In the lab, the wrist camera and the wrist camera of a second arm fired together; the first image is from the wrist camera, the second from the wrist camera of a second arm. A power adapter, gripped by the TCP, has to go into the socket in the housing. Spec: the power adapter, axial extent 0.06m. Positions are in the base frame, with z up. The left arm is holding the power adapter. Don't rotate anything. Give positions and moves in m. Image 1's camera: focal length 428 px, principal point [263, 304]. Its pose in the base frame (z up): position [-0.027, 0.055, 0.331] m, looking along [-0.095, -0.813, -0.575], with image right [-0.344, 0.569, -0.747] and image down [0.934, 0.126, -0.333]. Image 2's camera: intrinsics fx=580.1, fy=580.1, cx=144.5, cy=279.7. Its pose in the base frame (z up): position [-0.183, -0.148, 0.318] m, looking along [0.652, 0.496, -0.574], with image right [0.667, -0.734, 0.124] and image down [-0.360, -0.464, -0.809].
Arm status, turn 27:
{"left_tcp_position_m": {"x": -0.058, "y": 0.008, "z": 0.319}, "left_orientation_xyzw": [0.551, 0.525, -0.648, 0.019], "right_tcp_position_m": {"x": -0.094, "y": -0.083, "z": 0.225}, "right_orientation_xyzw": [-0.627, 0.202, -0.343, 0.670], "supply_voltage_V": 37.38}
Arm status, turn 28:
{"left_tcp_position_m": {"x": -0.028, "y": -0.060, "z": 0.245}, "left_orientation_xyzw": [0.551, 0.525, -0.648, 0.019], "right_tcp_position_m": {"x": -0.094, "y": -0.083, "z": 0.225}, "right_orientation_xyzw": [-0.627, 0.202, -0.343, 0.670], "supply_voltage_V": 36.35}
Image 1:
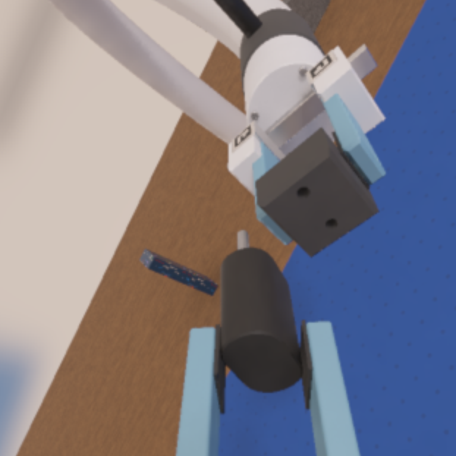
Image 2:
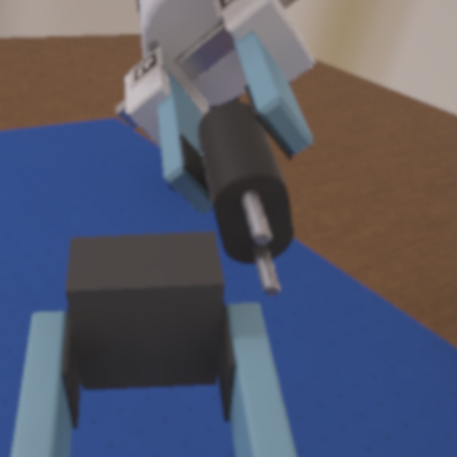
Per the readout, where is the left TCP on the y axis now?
-0.060 m
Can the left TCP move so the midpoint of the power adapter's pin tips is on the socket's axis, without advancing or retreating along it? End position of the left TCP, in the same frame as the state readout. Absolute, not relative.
{"x": -0.049, "y": -0.038, "z": 0.238}
